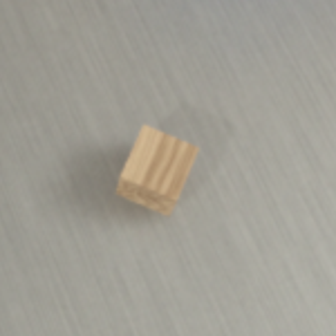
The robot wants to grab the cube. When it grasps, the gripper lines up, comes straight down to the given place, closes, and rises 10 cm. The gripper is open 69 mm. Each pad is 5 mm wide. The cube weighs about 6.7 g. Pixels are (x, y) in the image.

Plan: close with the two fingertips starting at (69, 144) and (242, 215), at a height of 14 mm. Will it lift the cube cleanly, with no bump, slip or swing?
Yes.
